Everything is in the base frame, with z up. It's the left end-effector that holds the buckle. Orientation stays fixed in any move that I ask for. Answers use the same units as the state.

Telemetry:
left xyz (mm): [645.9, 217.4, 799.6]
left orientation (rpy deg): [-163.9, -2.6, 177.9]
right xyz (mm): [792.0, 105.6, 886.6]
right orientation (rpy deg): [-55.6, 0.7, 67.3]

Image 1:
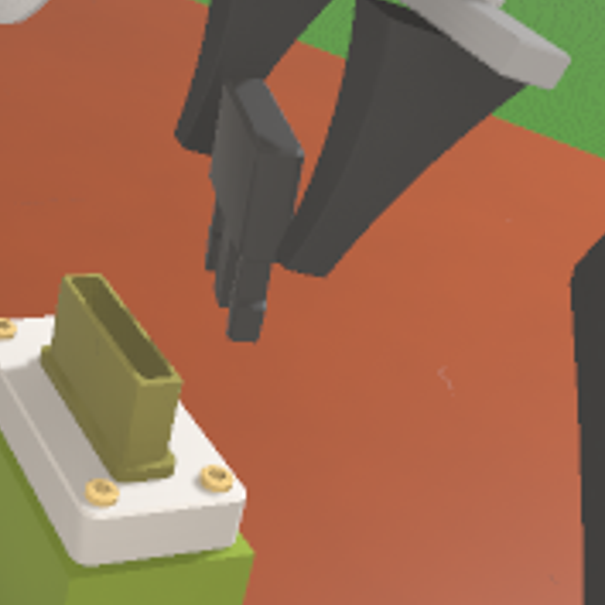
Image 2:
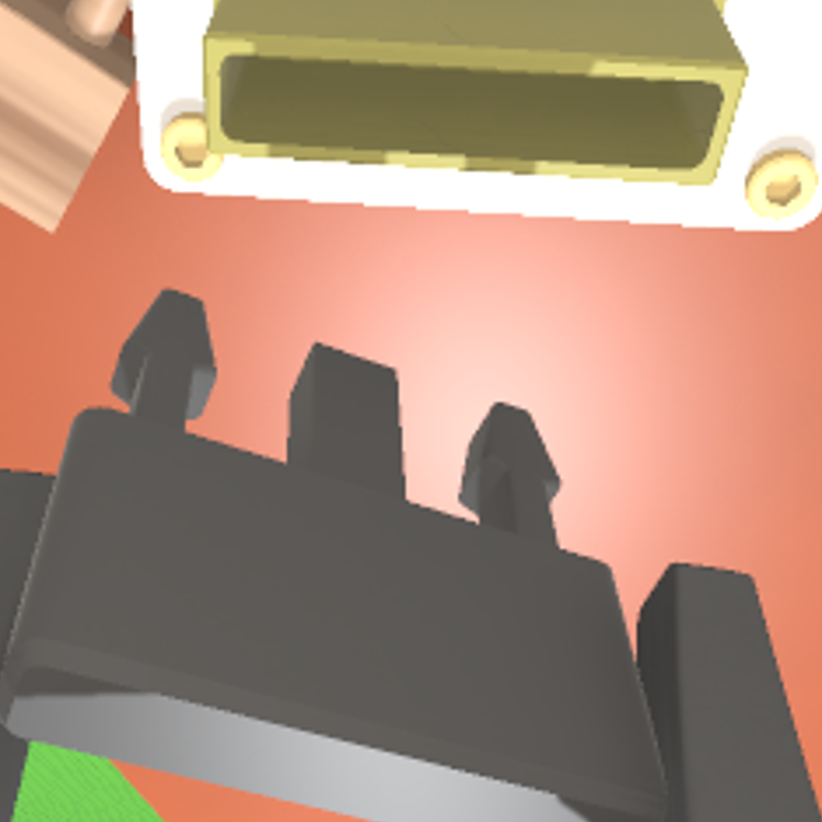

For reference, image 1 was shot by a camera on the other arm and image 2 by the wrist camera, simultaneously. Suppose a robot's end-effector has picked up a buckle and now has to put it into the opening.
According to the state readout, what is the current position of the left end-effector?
[645.9, 217.4, 799.6]
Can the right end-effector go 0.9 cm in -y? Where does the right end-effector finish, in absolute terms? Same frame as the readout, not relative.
[792.0, 96.6, 886.6]
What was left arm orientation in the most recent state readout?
[-163.9, -2.6, 177.9]
